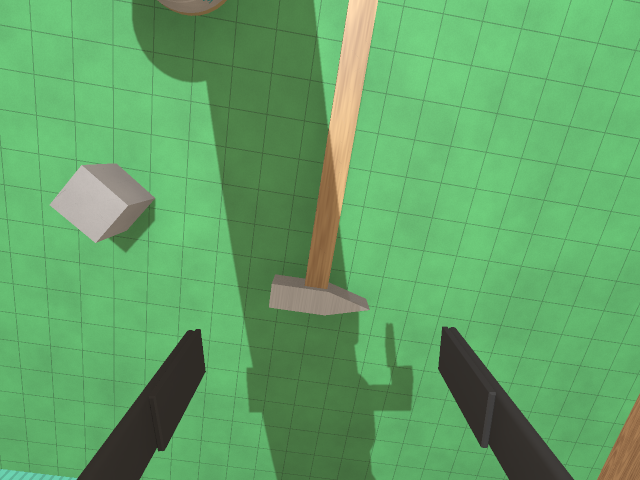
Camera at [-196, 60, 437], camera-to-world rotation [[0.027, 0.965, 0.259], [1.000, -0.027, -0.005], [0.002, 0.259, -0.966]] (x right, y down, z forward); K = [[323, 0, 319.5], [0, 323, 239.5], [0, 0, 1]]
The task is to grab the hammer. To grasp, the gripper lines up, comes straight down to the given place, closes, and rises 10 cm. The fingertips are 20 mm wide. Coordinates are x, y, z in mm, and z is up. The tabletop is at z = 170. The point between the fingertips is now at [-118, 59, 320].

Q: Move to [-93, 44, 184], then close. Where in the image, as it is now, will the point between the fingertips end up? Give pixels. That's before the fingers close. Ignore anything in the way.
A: [303, 280]

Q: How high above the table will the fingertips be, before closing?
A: 14 mm

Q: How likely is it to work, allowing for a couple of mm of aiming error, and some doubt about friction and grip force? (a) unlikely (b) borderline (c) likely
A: b

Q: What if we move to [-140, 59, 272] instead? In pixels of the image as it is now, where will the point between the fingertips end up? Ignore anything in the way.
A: [319, 261]

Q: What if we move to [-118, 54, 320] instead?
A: [309, 349]

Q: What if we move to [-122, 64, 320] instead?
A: [333, 340]

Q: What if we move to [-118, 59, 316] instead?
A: [321, 344]

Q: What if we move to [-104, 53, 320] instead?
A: [308, 377]

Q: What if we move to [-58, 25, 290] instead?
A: [263, 413]

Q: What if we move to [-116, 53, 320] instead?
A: [308, 352]

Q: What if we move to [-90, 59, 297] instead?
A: [322, 371]
